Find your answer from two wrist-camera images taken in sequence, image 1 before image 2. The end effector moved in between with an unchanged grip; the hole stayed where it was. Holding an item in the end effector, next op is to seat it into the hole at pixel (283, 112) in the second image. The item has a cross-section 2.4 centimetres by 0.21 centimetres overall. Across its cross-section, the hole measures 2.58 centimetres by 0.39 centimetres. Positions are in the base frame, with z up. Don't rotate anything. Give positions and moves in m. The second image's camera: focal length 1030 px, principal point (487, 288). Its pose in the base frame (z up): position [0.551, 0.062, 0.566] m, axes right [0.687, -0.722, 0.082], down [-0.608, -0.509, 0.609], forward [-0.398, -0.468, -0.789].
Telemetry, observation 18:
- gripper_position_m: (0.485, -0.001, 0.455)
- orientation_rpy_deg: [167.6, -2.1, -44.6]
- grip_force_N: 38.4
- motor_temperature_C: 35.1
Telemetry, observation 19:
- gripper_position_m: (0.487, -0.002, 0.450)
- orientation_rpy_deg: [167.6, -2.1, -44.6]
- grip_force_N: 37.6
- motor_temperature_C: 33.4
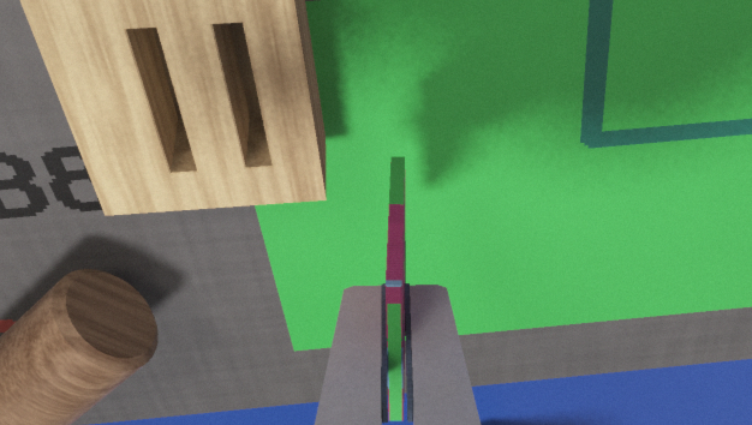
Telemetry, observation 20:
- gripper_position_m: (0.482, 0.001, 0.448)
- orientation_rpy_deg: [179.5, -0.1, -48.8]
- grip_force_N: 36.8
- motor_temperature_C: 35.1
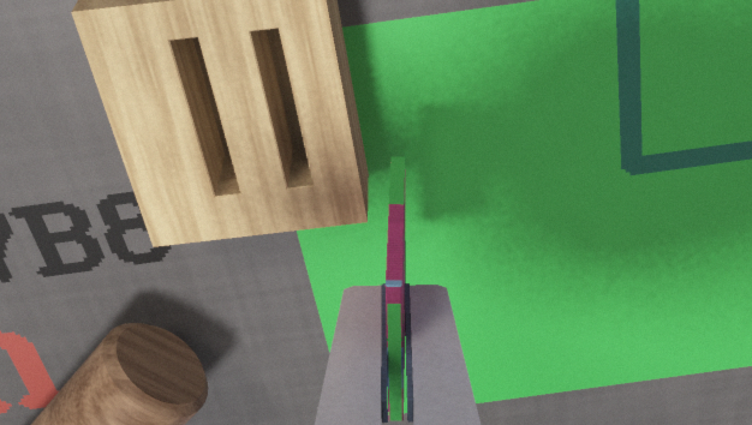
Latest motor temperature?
35.1 C
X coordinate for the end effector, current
0.482 m
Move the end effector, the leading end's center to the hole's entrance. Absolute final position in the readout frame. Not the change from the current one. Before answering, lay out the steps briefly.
Now at (0.482, 0.001, 0.448)
Move by (0.003, 0.024, -0.002)
x: 0.482 + 0.003 = 0.485
y: 0.001 + 0.024 = 0.025
z: 0.448 - 0.002 = 0.446
Final answer: (0.485, 0.025, 0.446)
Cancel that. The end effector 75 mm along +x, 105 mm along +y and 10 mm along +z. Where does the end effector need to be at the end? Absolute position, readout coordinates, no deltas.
(0.557, 0.106, 0.458)
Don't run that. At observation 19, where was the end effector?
(0.487, -0.002, 0.450)
